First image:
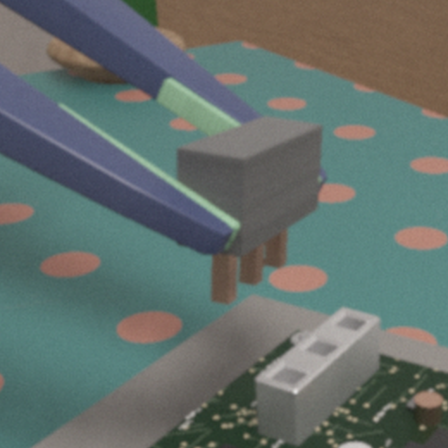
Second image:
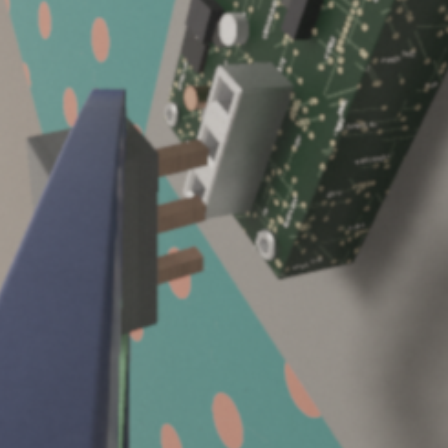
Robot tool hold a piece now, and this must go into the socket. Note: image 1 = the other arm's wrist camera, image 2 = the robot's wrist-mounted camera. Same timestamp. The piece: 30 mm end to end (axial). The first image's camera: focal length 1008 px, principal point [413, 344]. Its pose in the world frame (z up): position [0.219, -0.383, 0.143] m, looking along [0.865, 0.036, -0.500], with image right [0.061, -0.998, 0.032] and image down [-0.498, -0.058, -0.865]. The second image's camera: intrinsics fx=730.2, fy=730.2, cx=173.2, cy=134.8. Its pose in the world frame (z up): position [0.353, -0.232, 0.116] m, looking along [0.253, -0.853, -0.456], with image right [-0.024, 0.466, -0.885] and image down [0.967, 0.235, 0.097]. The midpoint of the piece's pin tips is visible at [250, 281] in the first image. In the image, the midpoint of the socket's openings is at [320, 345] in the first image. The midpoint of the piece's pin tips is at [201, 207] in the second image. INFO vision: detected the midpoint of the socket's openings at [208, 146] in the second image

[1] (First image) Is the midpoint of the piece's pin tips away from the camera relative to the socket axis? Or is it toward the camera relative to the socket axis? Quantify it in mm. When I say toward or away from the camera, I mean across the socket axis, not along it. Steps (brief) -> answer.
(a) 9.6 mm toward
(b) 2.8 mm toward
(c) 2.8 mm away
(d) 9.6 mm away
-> The first image: leading end at [250, 281], socket at [320, 345]
The second image: leading end at [201, 207], socket at [208, 146]
Let g be the gap along the axis, d the offset away from the first image's camera, and s the offset to the right in the first image
s ≈ -13.5 mm
In the first image it looks 13.2 mm out along the axis: 0.87 g + 0.5 d + 0.02 s = 13.2
In the second image it looks 11.1 mm across the axis (down is positive): 0.99 d - 0.12 s = 11.1
Solving: g = 10.0 mm, d = 9.6 mm
So: d

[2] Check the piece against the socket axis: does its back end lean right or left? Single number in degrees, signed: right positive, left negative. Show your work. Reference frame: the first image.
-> Leading end at [250, 281]
20 mm back along its center line: [253, 184]
If it were straight, that would be at [245, 188]
The difference has a component of 7.8 px right
At about 5.24 px/mm, that's 7.8 / 5.24 = 1.5 mm
Its back end leans asin(1.5 / 20) = 4° that way, so its leading end points left
So: 4

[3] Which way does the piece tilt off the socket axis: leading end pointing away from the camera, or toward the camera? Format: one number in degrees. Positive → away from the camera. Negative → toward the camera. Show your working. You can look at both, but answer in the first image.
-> If it were straight, the piece would be seen about 64° from end-on
It's seen about 70° from end-on
Its back end leans 70 - 64 = 6° away from the camera, so its leading end points toward the camera
So: -6

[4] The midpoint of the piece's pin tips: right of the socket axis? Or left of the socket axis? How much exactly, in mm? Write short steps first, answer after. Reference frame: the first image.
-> Leading end at [250, 281], socket at [320, 345]
Gap along the axis ≈ 10.1 mm
Pushed straight in, it lands at [253, 325]
Its miss has a component of 67.0 px left
Scale that way ≈ 4.94 px/mm
Offset = 67.0 / 4.94 = 13.6 mm
So: 13.6 mm left

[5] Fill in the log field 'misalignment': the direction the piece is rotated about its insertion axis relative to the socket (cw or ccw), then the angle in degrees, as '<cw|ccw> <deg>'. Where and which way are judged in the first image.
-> ccw 9

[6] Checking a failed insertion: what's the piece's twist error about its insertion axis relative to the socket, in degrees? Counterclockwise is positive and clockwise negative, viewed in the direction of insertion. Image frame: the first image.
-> 9°
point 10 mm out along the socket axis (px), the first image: [320, 301]
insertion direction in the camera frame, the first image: [-0.03, 0.87, 0.50]
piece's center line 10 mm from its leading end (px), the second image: [151, 221]
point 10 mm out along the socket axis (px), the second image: [165, 151]
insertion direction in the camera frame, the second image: [0.88, -0.10, 0.46]
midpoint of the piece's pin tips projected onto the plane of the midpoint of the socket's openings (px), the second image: [247, 200]

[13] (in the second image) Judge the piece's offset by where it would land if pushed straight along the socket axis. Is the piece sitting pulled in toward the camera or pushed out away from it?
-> Pulled in toward the camera, 11.8 mm.

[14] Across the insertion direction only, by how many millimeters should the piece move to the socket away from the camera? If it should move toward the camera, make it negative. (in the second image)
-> +11.8 mm
